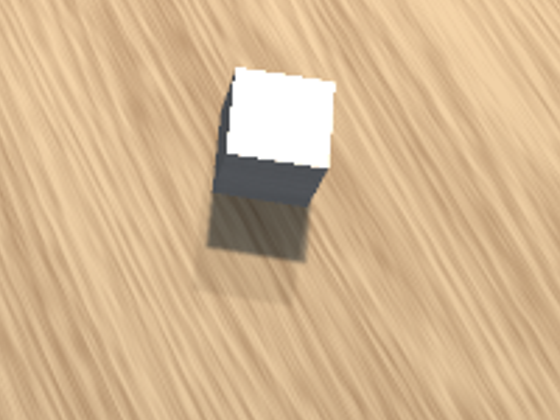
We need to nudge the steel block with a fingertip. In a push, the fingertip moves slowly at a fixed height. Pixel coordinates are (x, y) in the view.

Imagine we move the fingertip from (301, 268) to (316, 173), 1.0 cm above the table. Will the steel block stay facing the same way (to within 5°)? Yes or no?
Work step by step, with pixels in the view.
In the view, it goes mostly up.
The center of mass is at (272, 138).
The push's line passes right of the center of mass.
Pushing up, right of the center of mass, turns it counterclockwise.
Answer: No
